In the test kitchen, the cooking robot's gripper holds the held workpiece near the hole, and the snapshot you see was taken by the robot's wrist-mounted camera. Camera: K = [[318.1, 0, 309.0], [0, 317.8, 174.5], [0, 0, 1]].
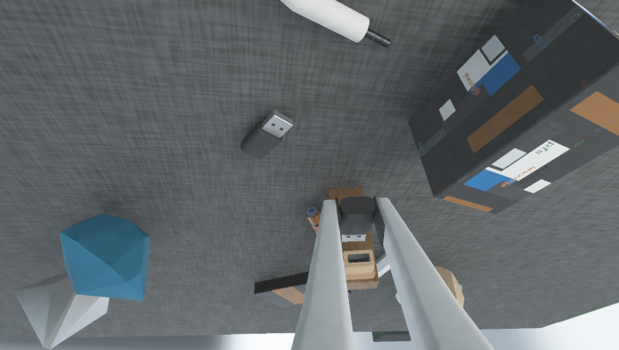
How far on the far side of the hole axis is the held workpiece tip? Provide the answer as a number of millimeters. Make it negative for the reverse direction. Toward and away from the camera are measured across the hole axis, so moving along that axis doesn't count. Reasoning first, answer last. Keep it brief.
Tip at [352, 237], hole at [358, 257]
Gap along the axis ≈ 21.1 mm
Pushed straight in, it lands at [350, 254]
Its miss has a component of 1.6 px away from the camera
Scale that way ≈ 1.66 px/mm
Offset = 1.6 / 1.66 = 1.0 mm
Answer: +1.0

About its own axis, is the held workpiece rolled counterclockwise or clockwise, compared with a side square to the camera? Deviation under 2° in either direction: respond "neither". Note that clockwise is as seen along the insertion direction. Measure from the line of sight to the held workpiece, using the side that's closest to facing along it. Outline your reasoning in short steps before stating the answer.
Across its tip, its midline runs from [340, 237] to [364, 237]
Square to the camera, that would run from [341, 235] to [364, 239]
So it's rolled about 14° counterclockwise
Answer: Counterclockwise

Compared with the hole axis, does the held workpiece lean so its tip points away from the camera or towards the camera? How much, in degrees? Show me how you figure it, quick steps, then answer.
If it were straight, the held workpiece would be seen about 27° from end-on
It's seen about 26° from end-on
Its back end leans 27 - 26 = 1° towards the camera, so its tip points away from the camera
Answer: Away, 1°

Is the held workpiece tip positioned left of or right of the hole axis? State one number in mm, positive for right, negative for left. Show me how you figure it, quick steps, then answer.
Tip at [352, 237], hole at [358, 257]
Gap along the axis ≈ 21.1 mm
Pushed straight in, it lands at [350, 254]
Its miss has a component of 9.3 px left
Scale that way ≈ 1.81 px/mm
Offset = 9.3 / 1.81 = 5.1 mm
Answer: -5.1

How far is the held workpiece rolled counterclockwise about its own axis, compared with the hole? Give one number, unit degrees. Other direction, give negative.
-1
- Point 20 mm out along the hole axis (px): [362, 242]
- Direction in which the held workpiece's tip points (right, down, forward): [0.04, 0.60, 0.80]
